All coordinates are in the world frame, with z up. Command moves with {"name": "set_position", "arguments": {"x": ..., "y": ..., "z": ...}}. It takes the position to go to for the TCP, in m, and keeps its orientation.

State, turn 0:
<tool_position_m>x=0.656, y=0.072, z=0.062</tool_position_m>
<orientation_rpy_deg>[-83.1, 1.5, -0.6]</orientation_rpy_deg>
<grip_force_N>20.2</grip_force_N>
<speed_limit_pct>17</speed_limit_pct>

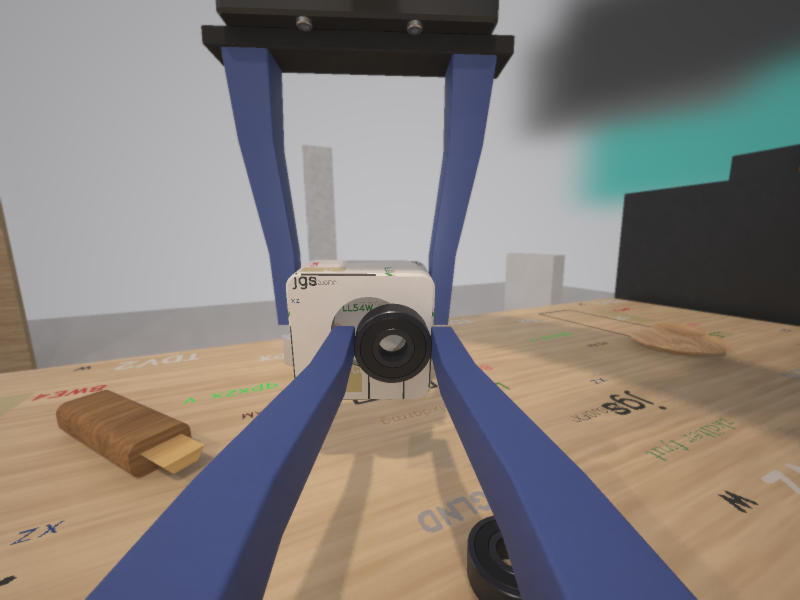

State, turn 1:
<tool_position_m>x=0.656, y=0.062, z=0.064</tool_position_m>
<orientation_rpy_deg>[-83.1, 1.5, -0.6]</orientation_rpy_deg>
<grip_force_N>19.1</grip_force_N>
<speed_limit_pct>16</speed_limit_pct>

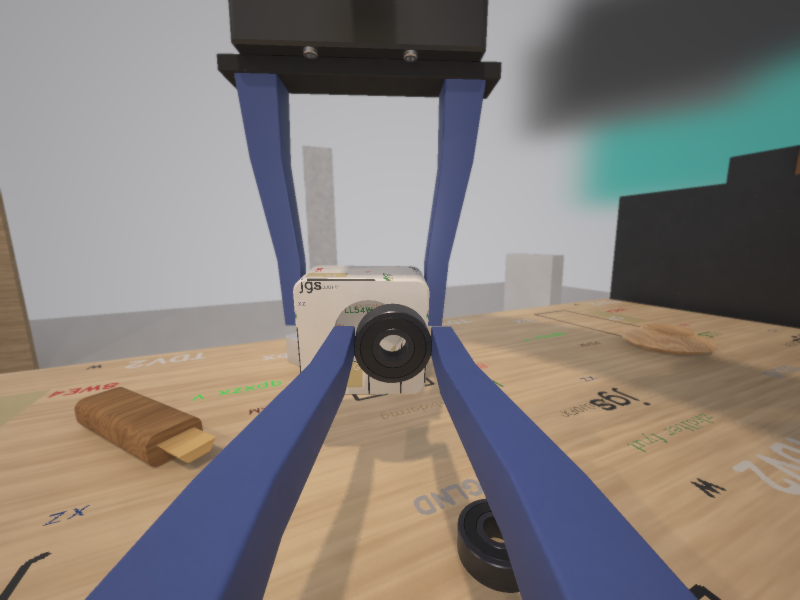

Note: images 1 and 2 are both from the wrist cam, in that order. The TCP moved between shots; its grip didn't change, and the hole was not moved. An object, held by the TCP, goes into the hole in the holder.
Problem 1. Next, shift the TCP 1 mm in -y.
{"name": "set_position", "arguments": {"x": 0.656, "y": 0.061, "z": 0.064}}
